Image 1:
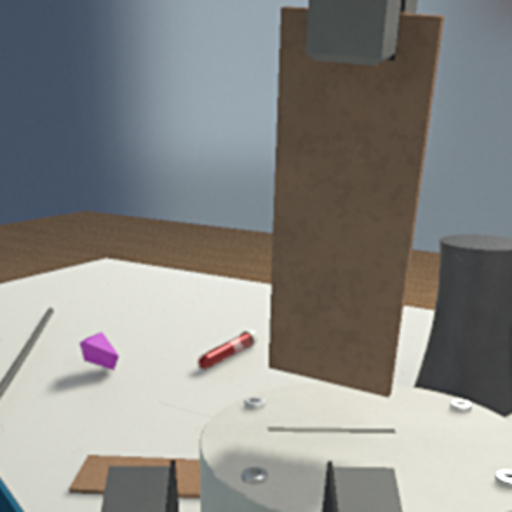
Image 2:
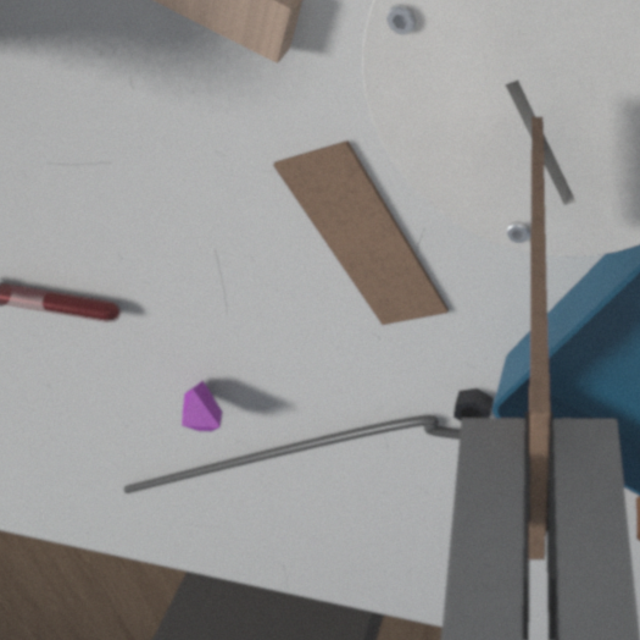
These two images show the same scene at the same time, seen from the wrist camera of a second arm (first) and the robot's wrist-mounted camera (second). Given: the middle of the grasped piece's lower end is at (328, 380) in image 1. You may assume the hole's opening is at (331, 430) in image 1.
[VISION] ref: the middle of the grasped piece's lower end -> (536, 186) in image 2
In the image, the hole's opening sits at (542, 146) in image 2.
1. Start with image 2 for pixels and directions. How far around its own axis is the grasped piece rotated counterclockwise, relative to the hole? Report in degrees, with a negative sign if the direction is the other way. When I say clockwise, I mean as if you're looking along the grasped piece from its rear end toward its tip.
-25
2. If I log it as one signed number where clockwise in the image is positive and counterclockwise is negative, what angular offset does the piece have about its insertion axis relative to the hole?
25°
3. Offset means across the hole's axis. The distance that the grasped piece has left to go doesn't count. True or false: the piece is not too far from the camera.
False
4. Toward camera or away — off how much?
1.4 mm away from the camera.
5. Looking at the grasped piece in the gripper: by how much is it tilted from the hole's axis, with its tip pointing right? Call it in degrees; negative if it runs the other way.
-8
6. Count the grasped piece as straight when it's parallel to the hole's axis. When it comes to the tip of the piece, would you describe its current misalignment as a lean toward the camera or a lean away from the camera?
Away
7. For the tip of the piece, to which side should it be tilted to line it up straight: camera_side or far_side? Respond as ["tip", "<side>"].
["tip", "camera_side"]
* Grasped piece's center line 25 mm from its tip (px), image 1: (334, 301)
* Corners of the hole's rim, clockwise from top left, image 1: (267, 426), (394, 428), (396, 433), (267, 431)
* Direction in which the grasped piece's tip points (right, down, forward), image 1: [-0.01, 0.84, 0.54]
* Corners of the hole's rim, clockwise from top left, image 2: (504, 84), (518, 79), (576, 202), (564, 205)
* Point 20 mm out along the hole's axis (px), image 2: (530, 190)
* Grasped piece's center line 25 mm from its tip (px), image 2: (536, 243)
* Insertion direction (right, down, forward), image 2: [0.17, -0.72, 0.68]
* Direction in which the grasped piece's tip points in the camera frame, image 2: [0.01, -0.67, 0.74]
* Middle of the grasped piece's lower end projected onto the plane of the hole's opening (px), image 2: (545, 152)
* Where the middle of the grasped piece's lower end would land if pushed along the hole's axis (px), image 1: (325, 430)
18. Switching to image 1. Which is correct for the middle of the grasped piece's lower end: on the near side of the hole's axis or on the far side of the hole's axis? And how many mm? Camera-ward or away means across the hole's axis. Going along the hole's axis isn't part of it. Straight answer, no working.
0.3 mm to the near side
